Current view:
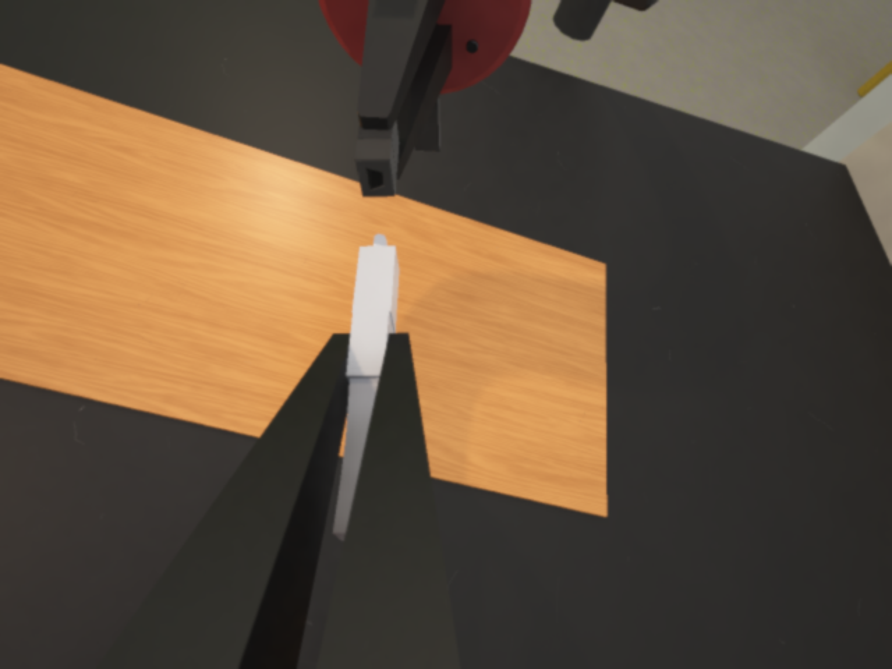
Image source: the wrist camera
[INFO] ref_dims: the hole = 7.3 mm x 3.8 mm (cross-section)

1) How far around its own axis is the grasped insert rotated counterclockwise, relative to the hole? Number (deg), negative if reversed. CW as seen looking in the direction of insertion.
0
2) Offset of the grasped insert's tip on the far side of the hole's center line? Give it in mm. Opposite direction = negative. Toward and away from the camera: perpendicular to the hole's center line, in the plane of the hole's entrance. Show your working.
Leading end at (381, 238), hole at (375, 179)
Gap along the axis ≈ 9.3 mm
Pushed straight in, it lands at (384, 213)
Its miss has a component of 32.7 px farther from the camera
Scale that way ≈ 2.72 px/mm
Offset = 32.7 / 2.72 = 12.0 mm
=> 12.0
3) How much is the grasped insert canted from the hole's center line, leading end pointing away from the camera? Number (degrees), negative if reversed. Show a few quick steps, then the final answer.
Leading end at (381, 238)
50 mm back along its center line: (367, 404)
If it were straight, that would be at (367, 404)
The difference has a component of 0.0 px farther from the camera
At about 1.79 px/mm, that's 0.0 / 1.79 = 0.0 mm
Its back end leans asin(0.0 / 50) = 0° that way
=> 0
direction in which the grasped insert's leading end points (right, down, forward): [0.00, -0.85, 0.53]
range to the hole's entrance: 14.0 cm
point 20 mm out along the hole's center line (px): (369, 235)
